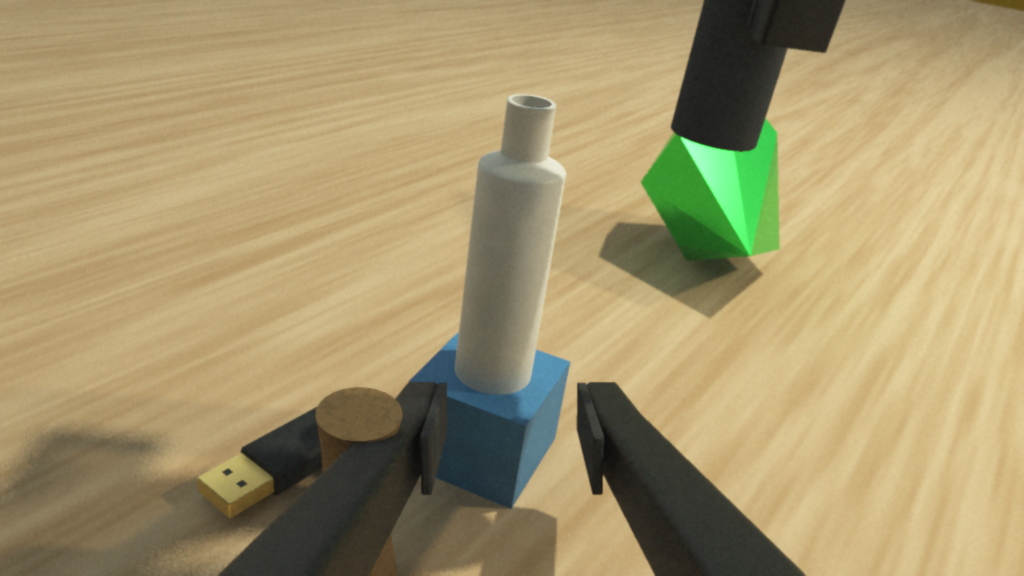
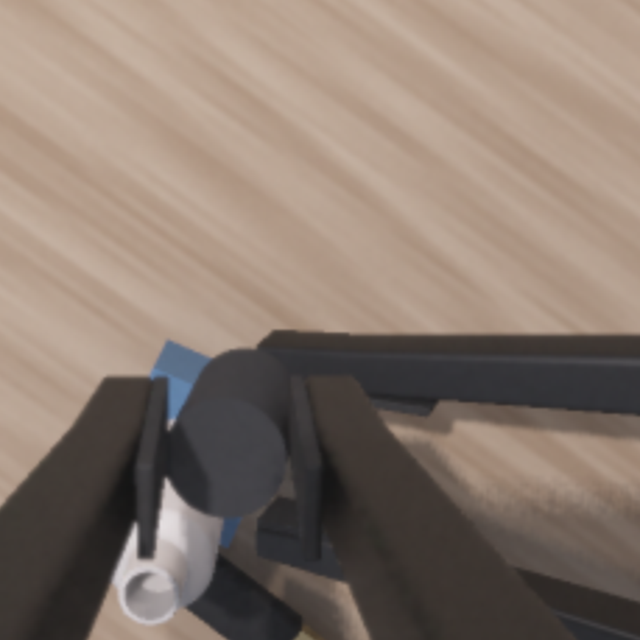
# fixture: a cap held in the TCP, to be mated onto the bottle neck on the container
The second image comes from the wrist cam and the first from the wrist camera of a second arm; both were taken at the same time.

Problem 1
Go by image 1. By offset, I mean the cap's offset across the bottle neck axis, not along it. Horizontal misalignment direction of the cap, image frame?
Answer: right
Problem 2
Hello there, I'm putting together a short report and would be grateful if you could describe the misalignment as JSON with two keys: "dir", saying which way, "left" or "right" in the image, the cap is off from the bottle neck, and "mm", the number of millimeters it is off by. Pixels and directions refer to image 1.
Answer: {"dir": "right", "mm": 36.2}
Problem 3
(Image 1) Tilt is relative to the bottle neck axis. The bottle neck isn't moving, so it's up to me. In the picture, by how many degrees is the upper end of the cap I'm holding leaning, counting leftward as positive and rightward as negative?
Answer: -1.8°
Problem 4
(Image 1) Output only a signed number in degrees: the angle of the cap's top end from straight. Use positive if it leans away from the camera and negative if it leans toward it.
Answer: 2.0
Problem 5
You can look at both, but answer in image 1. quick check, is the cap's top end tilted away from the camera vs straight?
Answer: yes
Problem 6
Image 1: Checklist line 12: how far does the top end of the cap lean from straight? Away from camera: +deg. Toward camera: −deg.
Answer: 2.0°
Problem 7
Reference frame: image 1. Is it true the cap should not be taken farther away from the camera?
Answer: No
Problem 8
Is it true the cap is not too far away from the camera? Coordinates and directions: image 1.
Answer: Yes
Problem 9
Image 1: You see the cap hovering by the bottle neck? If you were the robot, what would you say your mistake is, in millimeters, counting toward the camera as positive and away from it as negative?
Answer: +9.7 mm
